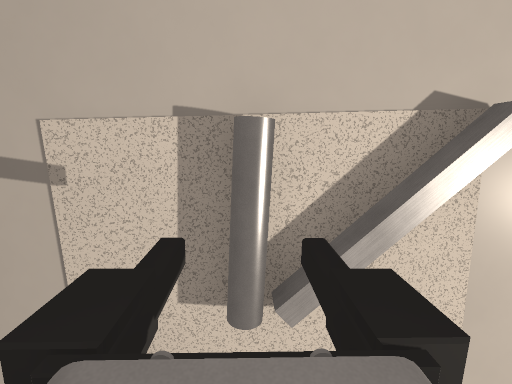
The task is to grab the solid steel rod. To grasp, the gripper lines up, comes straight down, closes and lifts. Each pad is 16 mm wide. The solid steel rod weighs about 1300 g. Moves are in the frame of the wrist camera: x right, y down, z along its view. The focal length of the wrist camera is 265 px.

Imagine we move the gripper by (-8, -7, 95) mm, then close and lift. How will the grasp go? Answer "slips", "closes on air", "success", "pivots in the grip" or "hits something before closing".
success

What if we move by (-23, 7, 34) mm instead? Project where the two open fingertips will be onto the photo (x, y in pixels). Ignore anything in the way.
(164, 250) and (258, 250)

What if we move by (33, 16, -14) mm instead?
(246, 290) and (373, 290)

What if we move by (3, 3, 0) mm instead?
(190, 258) and (306, 258)

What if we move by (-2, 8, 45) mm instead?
(199, 247) and (287, 248)
